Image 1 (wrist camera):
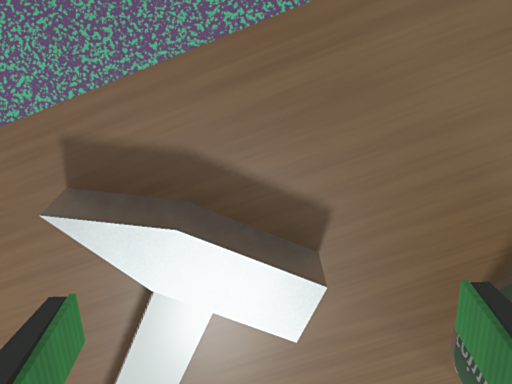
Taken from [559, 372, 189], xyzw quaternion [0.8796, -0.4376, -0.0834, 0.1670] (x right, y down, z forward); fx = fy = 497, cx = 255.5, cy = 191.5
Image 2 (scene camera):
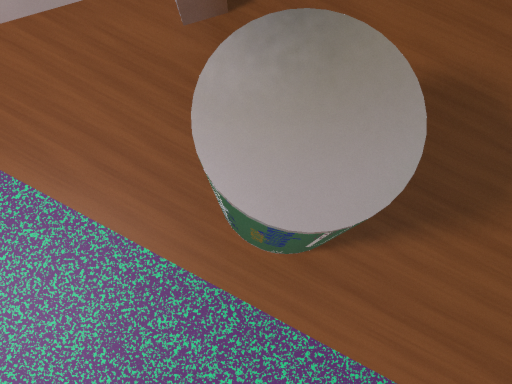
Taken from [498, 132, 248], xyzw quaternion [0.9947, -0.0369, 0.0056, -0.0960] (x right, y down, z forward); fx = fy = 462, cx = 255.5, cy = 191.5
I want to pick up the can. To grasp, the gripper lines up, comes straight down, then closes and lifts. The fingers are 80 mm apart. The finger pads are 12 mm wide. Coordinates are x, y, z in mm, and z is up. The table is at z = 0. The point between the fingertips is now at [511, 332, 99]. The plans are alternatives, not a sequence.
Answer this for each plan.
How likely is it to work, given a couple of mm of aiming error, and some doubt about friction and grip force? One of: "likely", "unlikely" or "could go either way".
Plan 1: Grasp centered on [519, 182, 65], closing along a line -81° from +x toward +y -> likely
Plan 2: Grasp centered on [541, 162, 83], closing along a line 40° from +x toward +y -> unlikely
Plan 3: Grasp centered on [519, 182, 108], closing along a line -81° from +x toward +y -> could go either way
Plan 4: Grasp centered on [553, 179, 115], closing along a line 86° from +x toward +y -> unlikely
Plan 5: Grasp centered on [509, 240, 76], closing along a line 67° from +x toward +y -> unlikely
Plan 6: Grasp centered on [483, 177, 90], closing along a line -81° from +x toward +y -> unlikely
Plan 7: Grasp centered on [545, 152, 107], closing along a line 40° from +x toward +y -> unlikely
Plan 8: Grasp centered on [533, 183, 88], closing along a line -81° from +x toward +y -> likely
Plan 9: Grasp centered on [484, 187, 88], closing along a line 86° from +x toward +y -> unlikely
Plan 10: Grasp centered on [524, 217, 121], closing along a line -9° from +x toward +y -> unlikely
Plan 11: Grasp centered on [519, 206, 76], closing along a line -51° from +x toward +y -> unlikely
